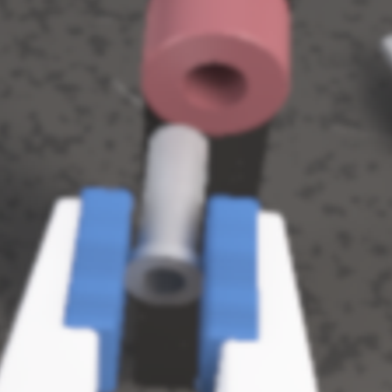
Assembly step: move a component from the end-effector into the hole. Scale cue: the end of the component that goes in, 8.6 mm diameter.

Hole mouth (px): (214, 86)
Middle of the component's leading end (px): (178, 145)
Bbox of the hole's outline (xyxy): [181, 61, 248, 109]
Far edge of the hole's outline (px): (213, 109)
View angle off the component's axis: 47°
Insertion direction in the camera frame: [0.07, -0.77, 0.64]
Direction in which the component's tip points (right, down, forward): [0.11, -0.75, 0.65]
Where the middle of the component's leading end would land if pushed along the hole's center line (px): (180, 115)
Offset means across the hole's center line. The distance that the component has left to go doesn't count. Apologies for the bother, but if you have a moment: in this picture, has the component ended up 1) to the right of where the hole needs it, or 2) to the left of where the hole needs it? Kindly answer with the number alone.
2
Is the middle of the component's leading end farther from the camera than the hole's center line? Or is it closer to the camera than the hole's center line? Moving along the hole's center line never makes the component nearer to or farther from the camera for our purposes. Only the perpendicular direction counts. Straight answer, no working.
Farther
